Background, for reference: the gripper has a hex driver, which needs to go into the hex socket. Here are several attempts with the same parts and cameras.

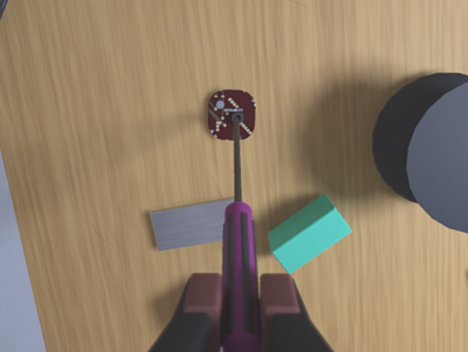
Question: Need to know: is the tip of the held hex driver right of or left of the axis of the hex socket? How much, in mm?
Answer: left, 0.9 mm

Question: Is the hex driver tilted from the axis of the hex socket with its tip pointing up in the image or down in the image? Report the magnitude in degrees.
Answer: up, 20.1°
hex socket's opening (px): (237, 118)

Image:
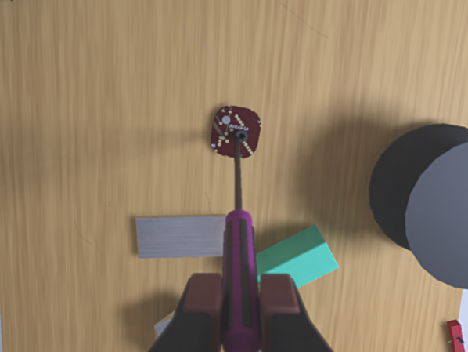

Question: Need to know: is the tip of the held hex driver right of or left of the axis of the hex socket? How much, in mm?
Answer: left, 3.0 mm

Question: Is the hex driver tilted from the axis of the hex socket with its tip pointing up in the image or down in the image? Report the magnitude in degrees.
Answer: up, 16.1°
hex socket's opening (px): (241, 136)

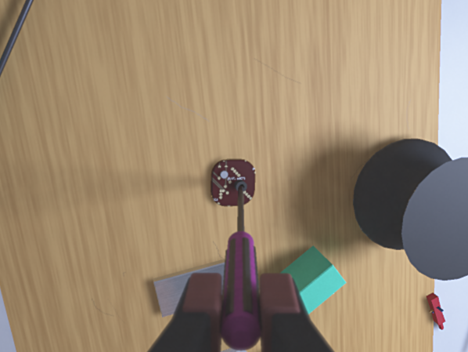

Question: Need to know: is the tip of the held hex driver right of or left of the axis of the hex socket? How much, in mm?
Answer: left, 2.9 mm
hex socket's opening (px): (241, 186)
